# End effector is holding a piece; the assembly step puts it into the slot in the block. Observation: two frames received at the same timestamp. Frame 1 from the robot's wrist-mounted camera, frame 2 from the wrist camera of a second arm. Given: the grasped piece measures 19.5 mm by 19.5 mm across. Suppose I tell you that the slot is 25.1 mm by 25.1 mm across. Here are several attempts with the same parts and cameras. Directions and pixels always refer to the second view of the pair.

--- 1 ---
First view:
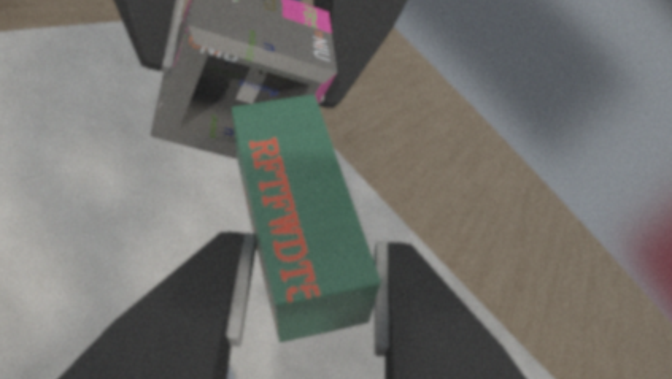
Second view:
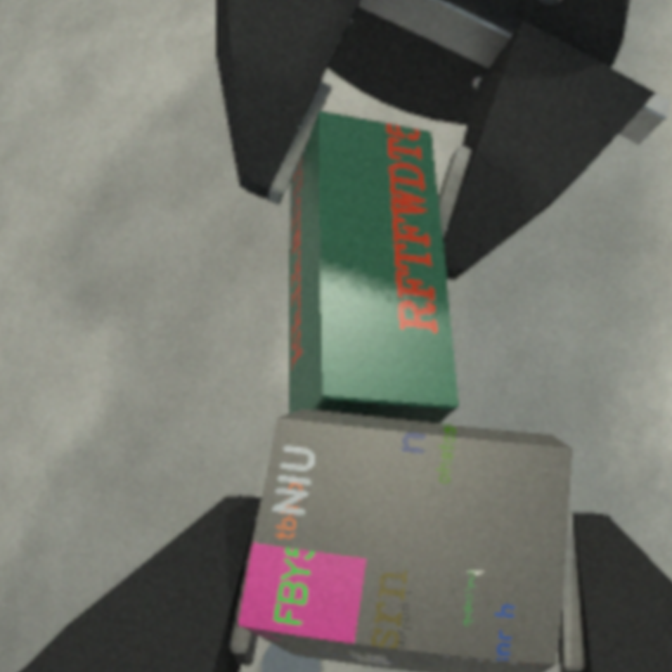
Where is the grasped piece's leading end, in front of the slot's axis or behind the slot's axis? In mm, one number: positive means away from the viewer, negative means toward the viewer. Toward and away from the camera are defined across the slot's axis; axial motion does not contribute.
1.2
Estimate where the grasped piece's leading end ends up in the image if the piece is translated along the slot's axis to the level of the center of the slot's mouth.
(366, 452)

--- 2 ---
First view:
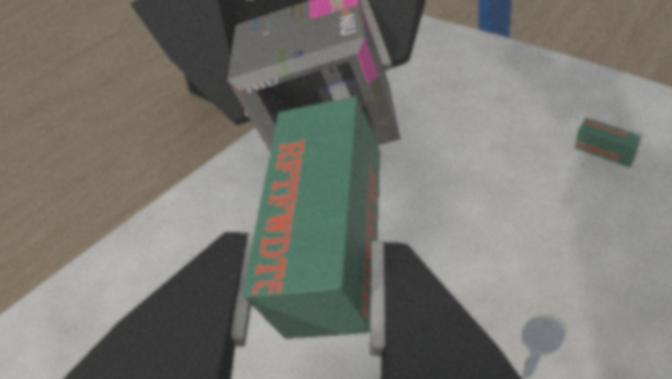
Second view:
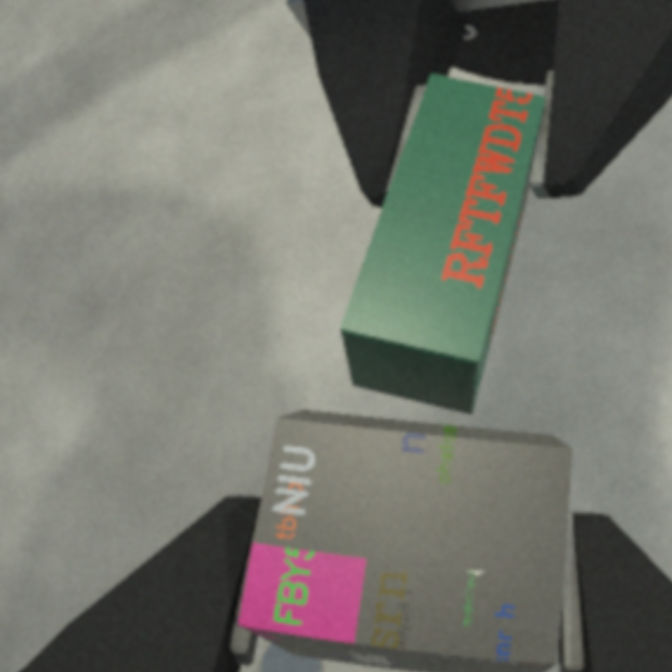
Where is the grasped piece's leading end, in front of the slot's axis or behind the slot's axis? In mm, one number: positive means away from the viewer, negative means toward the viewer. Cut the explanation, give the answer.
-1.8
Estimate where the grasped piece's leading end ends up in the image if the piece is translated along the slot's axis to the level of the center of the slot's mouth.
(399, 450)

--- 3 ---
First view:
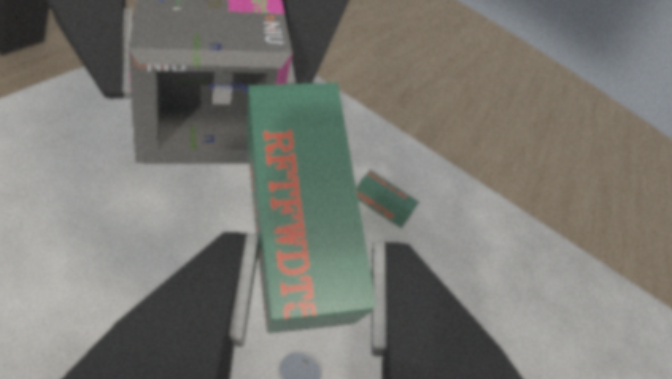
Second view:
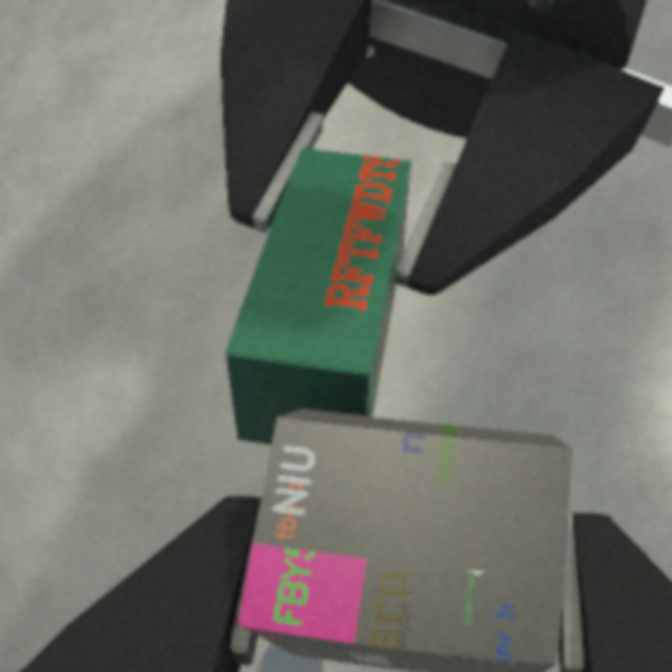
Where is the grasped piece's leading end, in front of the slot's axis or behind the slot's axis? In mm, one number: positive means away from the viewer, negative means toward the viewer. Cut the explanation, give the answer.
-2.7
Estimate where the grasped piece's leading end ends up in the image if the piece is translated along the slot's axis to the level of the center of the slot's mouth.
(294, 430)

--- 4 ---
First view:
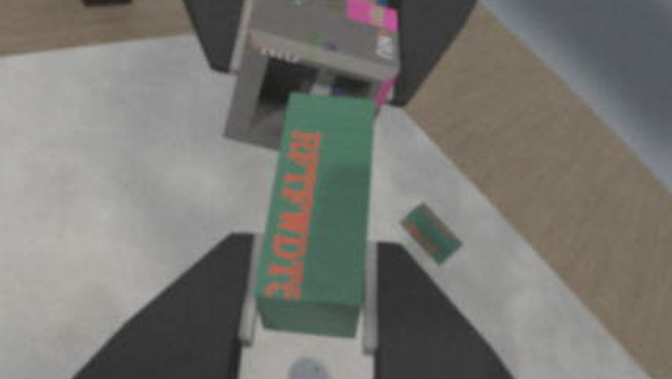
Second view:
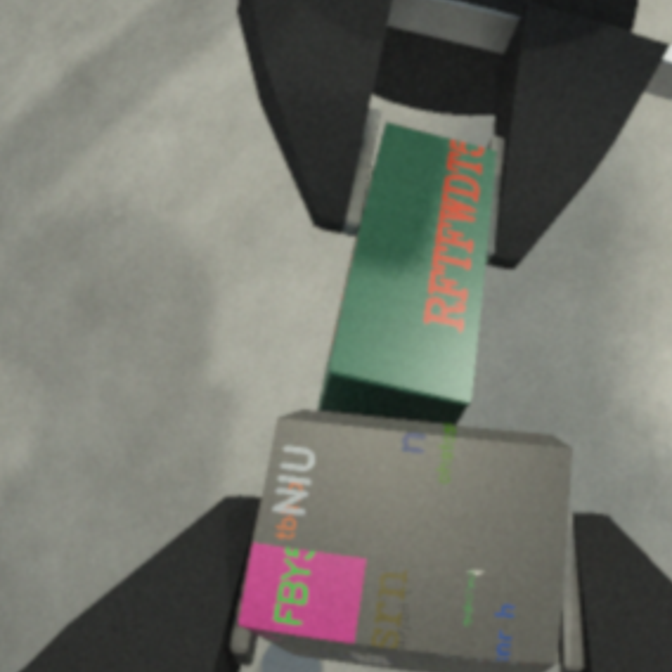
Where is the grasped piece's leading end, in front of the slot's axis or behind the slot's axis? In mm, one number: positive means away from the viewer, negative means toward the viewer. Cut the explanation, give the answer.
-0.7
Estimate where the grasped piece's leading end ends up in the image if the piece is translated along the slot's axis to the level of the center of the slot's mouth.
(381, 450)

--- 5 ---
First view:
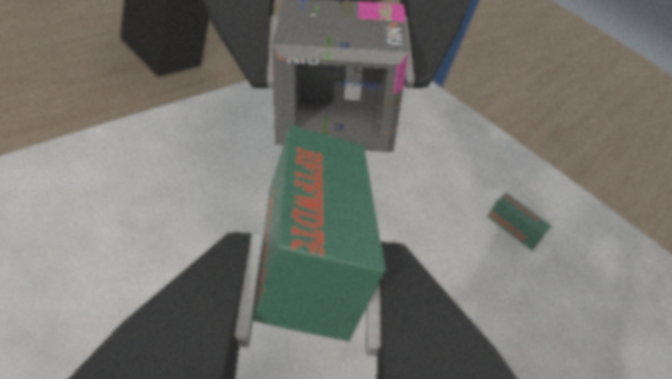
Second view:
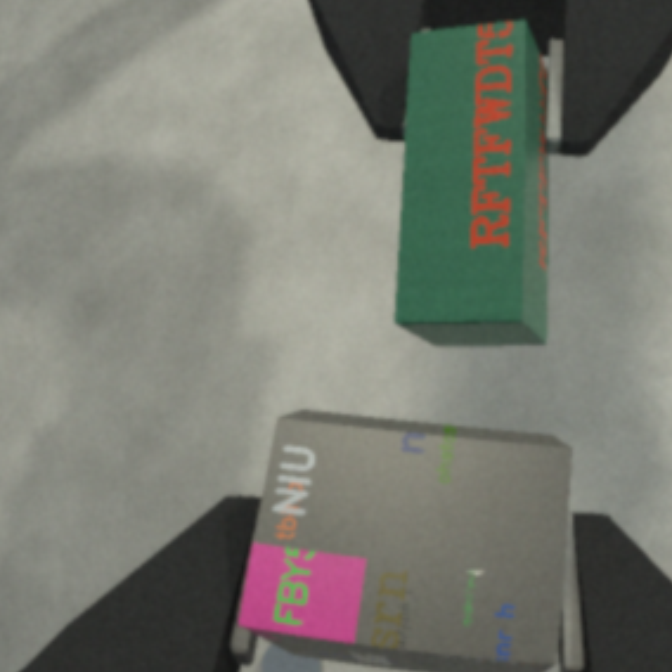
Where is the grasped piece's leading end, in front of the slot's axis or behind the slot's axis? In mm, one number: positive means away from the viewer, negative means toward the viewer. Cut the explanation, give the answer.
3.9
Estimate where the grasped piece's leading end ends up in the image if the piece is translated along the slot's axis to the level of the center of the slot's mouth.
(459, 470)
